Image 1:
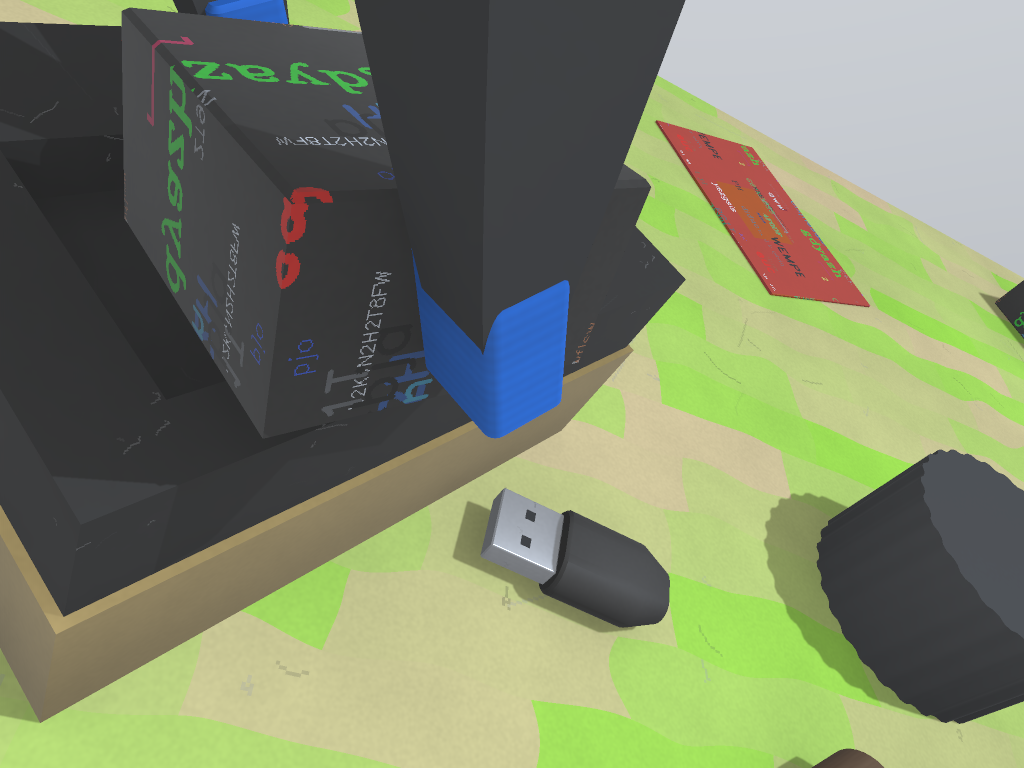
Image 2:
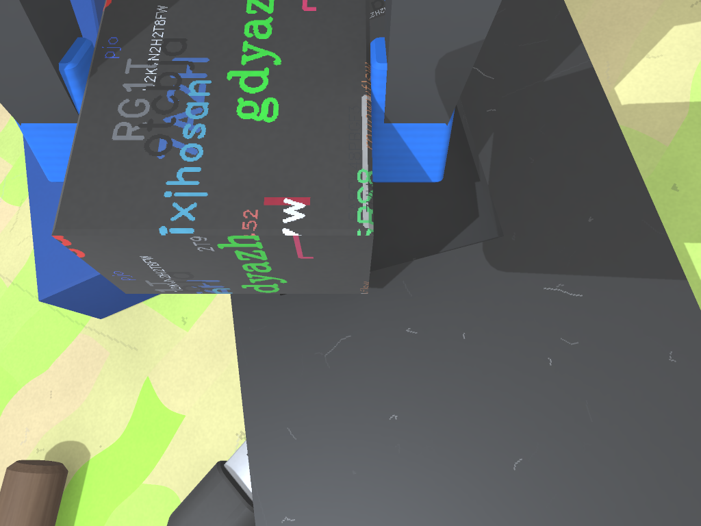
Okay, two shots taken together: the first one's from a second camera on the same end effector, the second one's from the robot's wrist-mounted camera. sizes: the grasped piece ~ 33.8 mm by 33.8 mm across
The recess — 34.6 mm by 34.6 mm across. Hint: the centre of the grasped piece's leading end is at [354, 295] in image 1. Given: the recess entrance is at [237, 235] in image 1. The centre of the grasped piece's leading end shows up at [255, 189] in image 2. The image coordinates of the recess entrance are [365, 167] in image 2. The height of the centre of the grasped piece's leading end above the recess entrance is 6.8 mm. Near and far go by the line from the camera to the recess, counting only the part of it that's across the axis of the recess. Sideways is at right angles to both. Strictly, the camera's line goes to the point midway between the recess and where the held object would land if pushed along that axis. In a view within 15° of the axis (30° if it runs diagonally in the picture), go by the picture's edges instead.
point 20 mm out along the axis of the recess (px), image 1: [285, 81]
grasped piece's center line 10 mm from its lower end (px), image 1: [371, 207]
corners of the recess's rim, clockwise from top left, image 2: [253, 112], [444, 48], [504, 236], [280, 295]
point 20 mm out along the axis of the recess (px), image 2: [329, 93]
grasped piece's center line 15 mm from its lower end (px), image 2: [235, 130]
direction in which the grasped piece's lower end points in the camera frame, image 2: [0.00, 0.37, 0.93]
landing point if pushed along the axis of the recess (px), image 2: [272, 207]
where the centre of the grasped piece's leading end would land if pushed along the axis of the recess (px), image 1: [334, 338]

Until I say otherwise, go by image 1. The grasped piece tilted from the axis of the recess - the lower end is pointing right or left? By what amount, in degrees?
11° right

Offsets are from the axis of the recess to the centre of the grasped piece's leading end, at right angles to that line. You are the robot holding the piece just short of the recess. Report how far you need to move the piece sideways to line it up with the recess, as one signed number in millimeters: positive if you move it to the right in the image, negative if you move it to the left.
-13.3 mm

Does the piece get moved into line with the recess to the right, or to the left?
left

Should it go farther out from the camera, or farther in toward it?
Farther out from the camera, 9.8 mm.

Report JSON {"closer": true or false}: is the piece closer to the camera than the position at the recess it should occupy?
{"closer": true}

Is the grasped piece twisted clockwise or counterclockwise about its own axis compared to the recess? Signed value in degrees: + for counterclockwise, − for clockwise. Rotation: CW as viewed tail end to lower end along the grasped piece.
-10

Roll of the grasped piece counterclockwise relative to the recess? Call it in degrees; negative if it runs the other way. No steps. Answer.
-10

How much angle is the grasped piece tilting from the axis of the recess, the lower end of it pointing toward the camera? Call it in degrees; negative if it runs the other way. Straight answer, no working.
+10

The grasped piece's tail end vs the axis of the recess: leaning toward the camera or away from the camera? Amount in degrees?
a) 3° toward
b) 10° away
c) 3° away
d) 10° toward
b
